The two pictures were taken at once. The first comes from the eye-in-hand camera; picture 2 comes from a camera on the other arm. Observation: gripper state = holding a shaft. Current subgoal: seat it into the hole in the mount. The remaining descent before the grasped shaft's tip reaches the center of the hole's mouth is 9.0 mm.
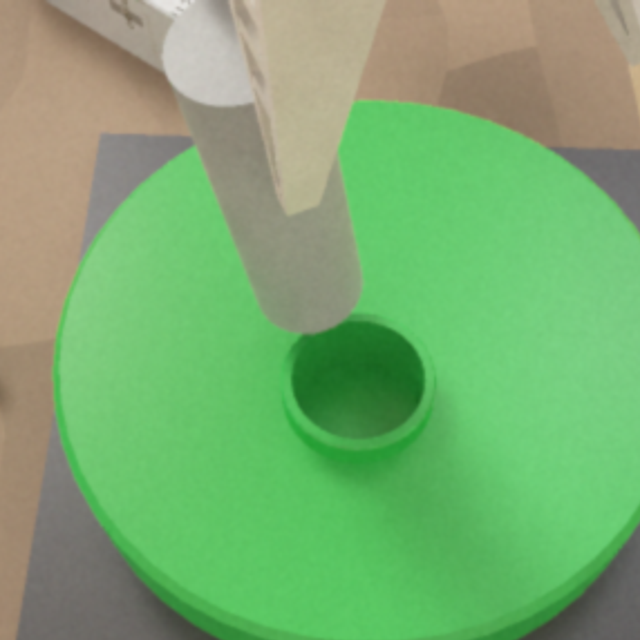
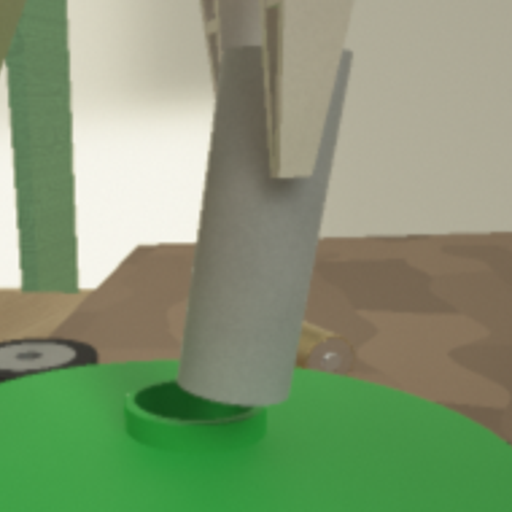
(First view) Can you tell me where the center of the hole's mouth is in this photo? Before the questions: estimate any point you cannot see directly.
[358, 378]
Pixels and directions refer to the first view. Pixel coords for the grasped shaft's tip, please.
[309, 285]
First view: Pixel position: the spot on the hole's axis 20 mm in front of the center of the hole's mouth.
[359, 324]
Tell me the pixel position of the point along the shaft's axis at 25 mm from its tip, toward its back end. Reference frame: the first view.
[285, 207]
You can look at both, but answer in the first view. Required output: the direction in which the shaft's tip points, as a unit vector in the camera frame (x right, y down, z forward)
[0.15, 0.32, 0.94]
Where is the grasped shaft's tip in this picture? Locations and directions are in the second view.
[231, 386]
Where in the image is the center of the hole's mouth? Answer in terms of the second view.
[193, 399]
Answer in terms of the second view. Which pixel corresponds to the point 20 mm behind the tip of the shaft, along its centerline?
[247, 288]
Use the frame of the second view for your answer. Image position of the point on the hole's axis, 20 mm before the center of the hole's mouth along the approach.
[194, 313]
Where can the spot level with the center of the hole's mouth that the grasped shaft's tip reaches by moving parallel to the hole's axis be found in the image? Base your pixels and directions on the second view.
[231, 427]
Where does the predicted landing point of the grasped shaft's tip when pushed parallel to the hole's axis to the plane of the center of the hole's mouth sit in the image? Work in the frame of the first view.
[310, 310]
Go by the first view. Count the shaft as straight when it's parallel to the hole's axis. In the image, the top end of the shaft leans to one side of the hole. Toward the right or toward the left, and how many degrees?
Toward the left, 7°
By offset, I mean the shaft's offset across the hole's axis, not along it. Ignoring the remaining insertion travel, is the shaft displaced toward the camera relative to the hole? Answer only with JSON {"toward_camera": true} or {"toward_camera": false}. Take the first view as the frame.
{"toward_camera": false}
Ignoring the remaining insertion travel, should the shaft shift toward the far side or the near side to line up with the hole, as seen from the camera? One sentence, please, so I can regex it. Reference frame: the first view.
It should shift toward the near side.
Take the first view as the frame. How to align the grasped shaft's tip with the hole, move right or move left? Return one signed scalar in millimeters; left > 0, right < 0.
-9
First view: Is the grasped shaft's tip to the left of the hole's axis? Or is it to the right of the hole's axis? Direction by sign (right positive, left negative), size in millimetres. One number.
-9
